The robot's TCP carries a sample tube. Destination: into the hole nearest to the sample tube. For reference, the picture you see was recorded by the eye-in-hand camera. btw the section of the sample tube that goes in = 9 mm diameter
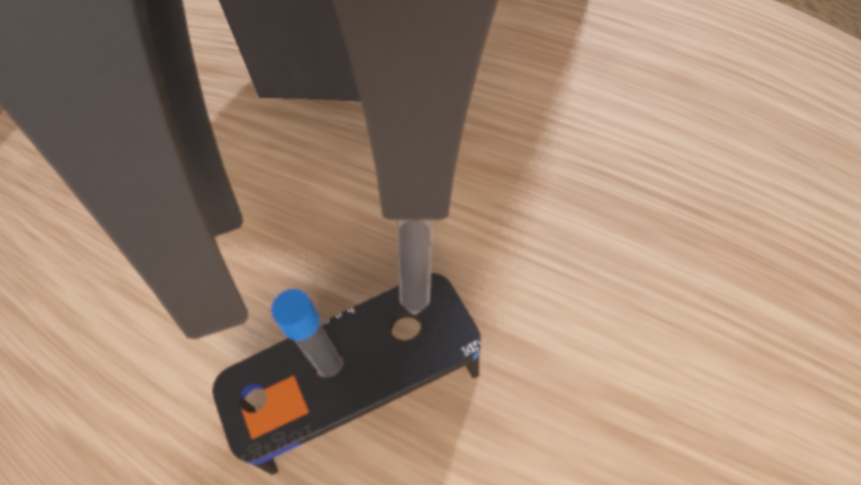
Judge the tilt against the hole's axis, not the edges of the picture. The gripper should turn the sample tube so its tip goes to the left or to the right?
So the tip goes to the right.
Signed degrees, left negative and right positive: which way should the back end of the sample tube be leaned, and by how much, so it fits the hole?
-7°
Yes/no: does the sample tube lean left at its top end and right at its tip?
no
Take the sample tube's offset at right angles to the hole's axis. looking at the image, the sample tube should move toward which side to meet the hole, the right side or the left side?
the left side
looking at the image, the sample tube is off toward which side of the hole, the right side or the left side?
the right side
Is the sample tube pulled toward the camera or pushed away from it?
pulled
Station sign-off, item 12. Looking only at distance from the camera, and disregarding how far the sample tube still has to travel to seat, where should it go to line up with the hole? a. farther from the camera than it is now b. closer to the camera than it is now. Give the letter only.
a
